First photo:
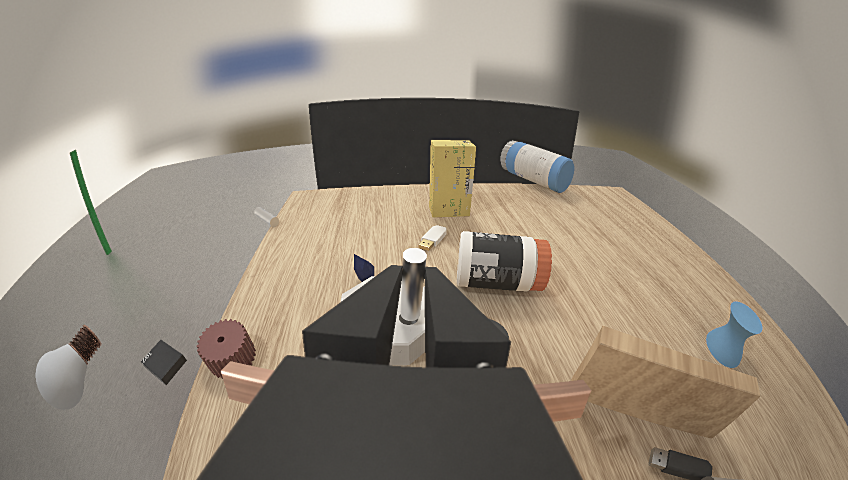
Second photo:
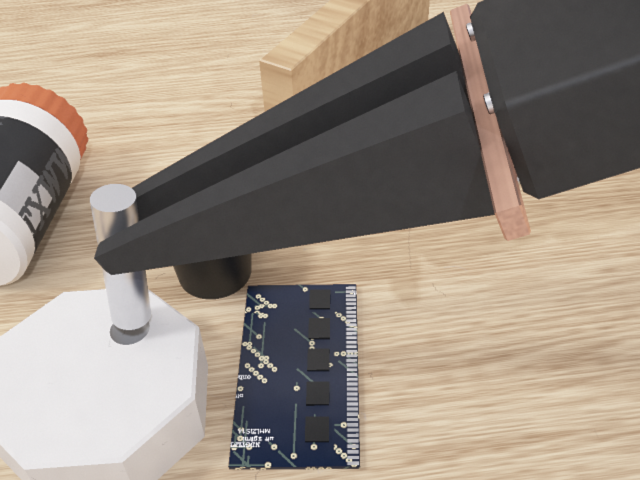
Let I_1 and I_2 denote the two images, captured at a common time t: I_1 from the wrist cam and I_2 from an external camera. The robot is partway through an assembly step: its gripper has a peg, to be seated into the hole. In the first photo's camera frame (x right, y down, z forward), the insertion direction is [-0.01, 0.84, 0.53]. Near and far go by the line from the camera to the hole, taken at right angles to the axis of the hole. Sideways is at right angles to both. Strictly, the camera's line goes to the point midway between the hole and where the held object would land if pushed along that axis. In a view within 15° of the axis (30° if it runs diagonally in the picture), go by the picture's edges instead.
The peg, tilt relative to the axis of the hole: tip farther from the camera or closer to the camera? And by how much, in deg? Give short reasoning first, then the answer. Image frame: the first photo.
Tip at (410, 313)
30 mm back along its center line: (412, 281)
If it were straight, that would be at (409, 278)
The difference has a component of 2.9 px closer to the camera
At about 1.06 px/mm, that's 2.9 / 1.06 = 2.7 mm
Its upper end leans asin(2.7 / 30) = 5° that way, so its tip points farther from the camera
So: Farther, 5 degrees

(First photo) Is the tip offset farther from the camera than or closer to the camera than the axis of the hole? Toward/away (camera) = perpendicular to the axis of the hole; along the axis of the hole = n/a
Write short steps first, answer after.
The first photo: tip at (410, 313), hole at (408, 317)
The second photo: tip at (131, 315), hole at (129, 329)
Let g be the gap along the axis, d the offset away from the first photo's camera, and s the offset to the right in the first photo
s ≈ 1.1 mm
In the first photo it looks 2.9 mm out along the axis: 0.69 g + 0.72 d = 2.9
In the second photo it looks 1.9 mm across the axis (right is positive): -0.94 d + 0.35 s = 1.9
Solving: g = 5.9 mm, d = -1.6 mm
So: Closer

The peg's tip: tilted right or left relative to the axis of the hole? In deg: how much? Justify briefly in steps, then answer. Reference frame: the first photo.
Tip at (410, 313)
30 mm back along its center line: (412, 281)
If it were straight, that would be at (409, 278)
The difference has a component of 2.8 px right
At about 1.68 px/mm, that's 2.8 / 1.68 = 1.7 mm
Its upper end leans asin(1.7 / 30) = 3° that way, so its tip points left
So: Left, 3 degrees
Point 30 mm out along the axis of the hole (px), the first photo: (408, 283)
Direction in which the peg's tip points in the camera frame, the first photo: [-0.07, 0.79, 0.61]
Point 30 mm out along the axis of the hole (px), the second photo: (109, 268)
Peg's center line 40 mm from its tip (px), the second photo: (117, 223)
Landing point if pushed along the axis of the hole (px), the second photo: (134, 326)
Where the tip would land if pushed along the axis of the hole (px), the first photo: (410, 319)

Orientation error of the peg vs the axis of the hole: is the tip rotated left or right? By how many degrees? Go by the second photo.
Left, 6 degrees

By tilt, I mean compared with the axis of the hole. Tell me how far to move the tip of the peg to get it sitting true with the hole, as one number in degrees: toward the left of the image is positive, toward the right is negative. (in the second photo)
-6°
